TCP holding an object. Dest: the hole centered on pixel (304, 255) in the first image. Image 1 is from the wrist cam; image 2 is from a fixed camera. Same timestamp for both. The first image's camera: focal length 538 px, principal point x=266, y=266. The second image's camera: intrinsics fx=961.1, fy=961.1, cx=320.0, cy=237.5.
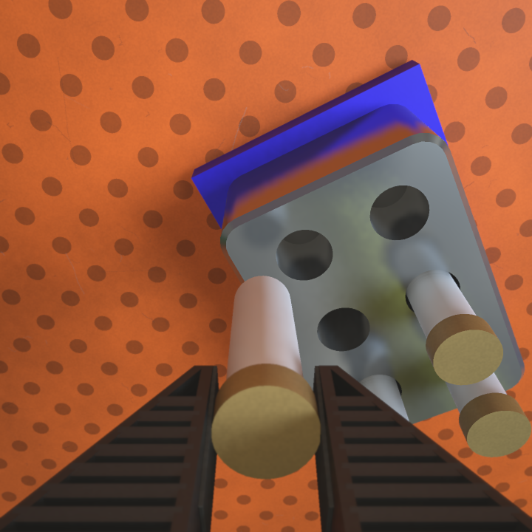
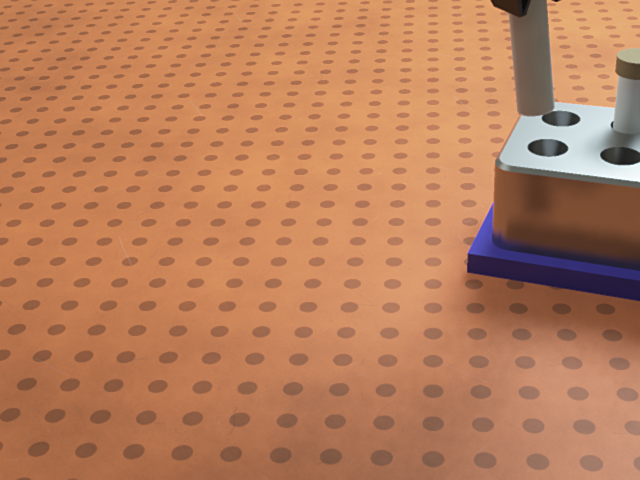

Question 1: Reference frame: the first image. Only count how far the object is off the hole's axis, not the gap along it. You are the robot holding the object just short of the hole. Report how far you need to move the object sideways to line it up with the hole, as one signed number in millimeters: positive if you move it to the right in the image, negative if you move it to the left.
+12.6 mm
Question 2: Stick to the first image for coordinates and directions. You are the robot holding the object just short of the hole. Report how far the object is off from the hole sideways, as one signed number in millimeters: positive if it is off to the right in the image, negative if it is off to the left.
-12.6 mm
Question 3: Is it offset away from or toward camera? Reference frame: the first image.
Away
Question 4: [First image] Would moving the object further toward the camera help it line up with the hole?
Yes
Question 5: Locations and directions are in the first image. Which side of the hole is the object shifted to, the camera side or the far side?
The far side, 1.2 mm.
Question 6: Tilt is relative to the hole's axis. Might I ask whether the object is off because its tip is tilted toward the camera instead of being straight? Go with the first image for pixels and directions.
No
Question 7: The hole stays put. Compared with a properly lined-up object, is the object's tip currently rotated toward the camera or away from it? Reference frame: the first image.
The tip is rotated 10° away from the camera.
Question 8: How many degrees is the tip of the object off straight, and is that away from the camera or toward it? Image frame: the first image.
10°, away from the camera
